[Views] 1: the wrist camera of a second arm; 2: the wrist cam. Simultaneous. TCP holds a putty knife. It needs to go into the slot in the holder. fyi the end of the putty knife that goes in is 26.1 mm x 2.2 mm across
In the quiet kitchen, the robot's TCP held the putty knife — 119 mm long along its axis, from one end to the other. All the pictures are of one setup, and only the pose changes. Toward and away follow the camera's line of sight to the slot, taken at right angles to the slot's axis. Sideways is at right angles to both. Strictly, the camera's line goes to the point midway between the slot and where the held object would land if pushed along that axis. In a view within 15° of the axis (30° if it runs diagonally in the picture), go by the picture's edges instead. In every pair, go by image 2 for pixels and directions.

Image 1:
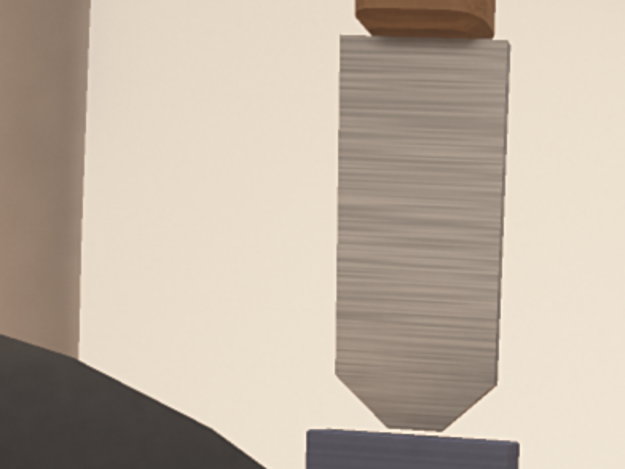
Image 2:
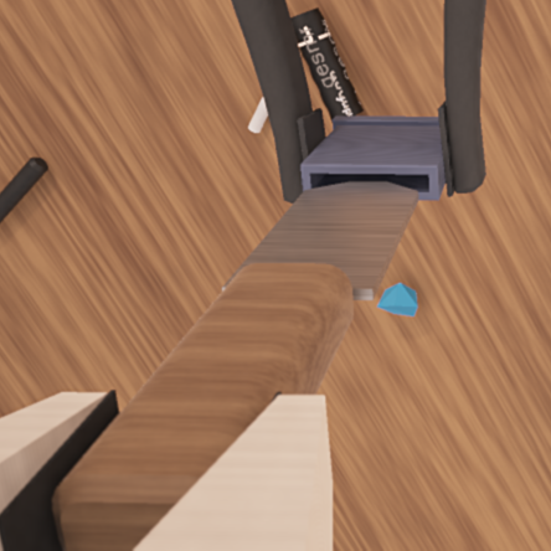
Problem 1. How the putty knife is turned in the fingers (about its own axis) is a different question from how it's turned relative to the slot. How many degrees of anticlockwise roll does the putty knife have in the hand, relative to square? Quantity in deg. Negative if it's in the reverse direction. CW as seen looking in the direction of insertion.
0
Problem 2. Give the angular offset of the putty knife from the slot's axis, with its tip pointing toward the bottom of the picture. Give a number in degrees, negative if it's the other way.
0

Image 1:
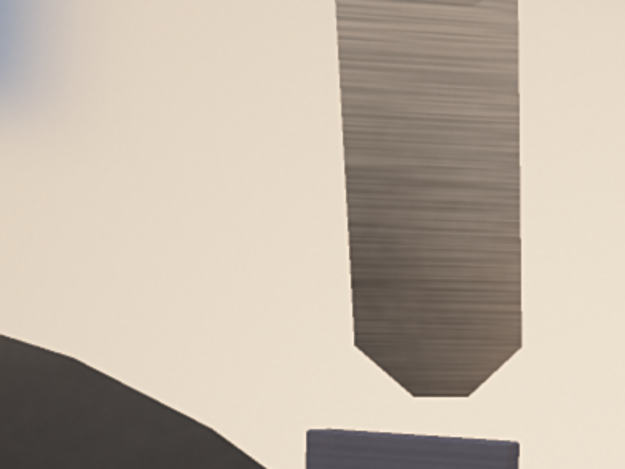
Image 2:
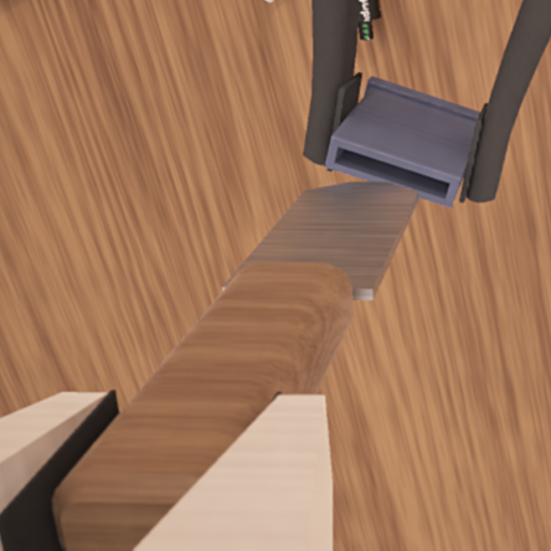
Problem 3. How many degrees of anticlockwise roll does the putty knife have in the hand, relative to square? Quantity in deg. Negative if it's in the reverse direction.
0
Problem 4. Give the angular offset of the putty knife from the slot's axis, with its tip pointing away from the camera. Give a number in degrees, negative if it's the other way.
+7

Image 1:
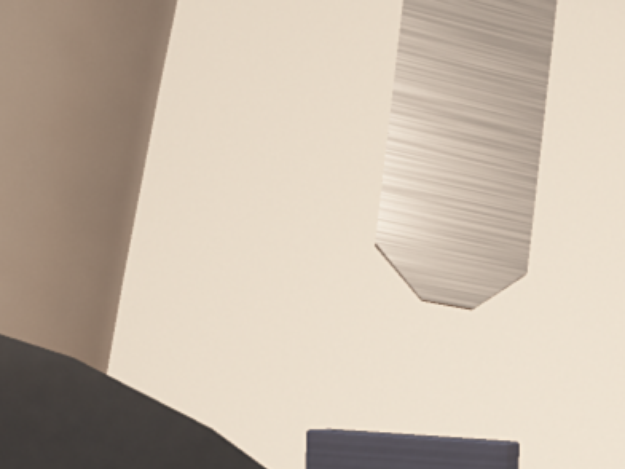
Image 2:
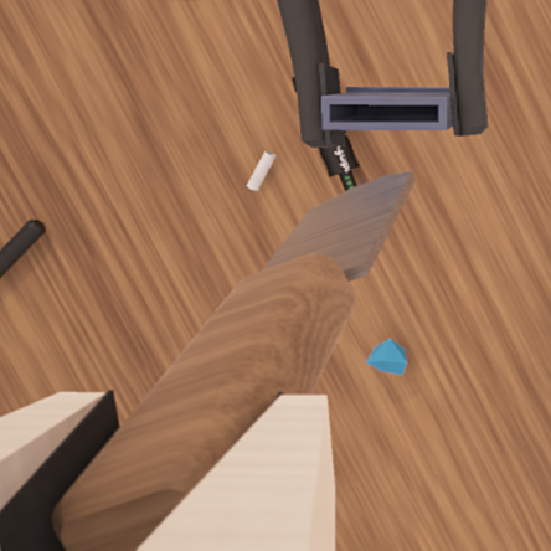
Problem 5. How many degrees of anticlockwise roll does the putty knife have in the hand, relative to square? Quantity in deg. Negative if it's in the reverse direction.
+22
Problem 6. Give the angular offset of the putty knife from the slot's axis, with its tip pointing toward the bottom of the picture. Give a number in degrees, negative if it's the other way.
-11

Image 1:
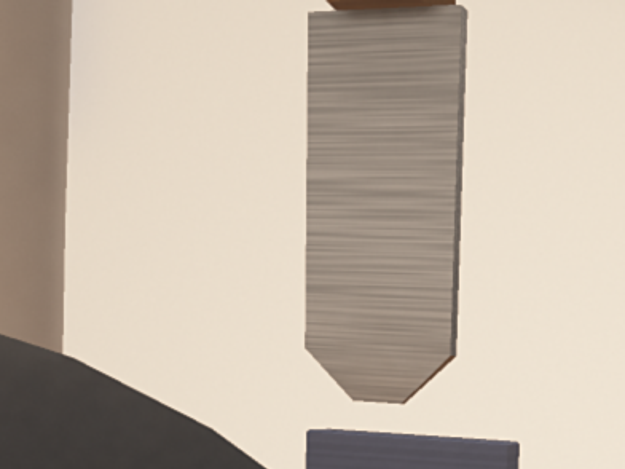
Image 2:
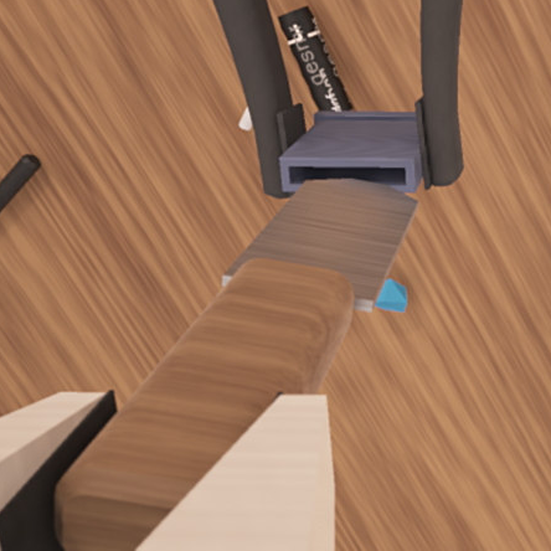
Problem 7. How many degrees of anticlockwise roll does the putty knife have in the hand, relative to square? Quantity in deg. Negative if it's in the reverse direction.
-10
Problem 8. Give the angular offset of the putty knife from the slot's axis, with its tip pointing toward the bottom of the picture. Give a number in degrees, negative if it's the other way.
0

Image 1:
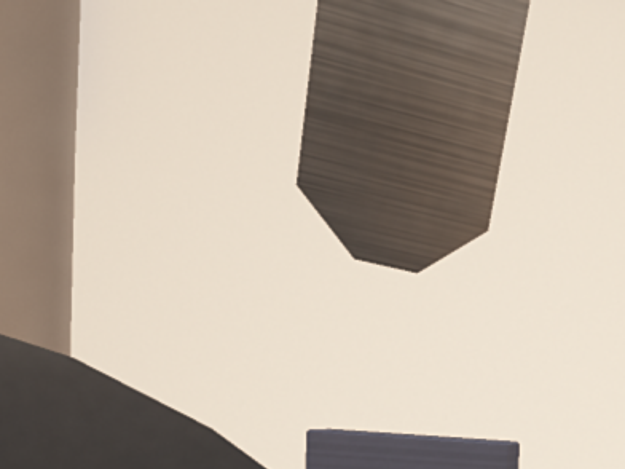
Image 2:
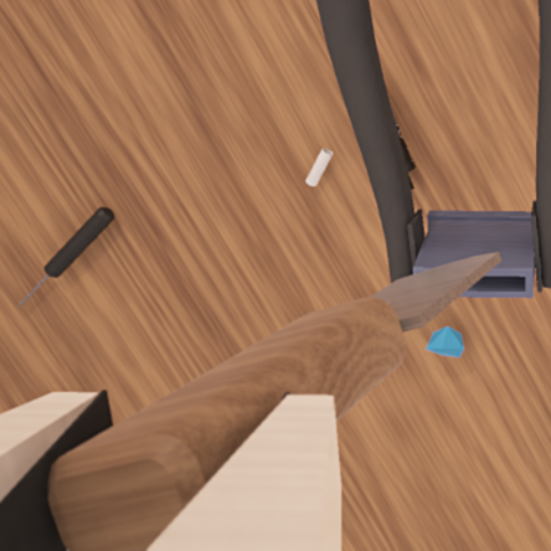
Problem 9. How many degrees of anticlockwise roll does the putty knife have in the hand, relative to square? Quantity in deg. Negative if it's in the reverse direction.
+18
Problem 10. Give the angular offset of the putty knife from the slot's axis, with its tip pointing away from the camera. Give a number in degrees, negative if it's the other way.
+8
